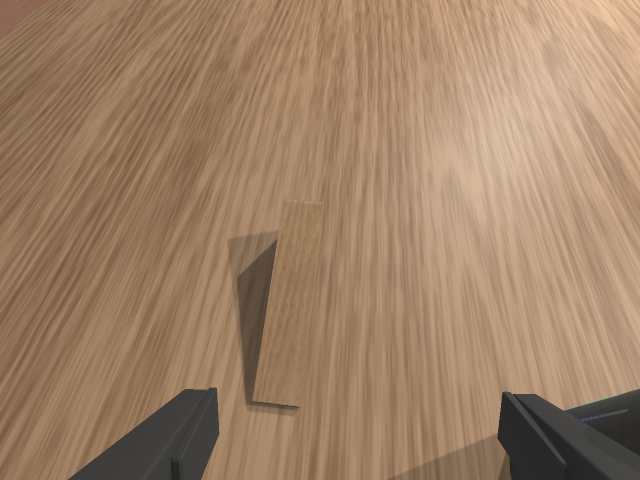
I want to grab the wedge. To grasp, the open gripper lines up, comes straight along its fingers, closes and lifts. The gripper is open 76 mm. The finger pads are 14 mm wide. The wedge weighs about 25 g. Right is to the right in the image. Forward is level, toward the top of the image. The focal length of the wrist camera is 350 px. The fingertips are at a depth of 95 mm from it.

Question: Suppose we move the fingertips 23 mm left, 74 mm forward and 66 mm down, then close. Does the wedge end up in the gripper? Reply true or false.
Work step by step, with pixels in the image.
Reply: Open fingertips: [227, 281] and [366, 282]
Their height above the table: 18 mm
Way in: clear.
The fingers overlap it by 5 mm from their tips.
Width at the pads: 22 mm
Once gripped, the pads press on it head-on.
Weight: about 25 g
Center of mass: [295, 273]
The pads can hold that.
Answer: true
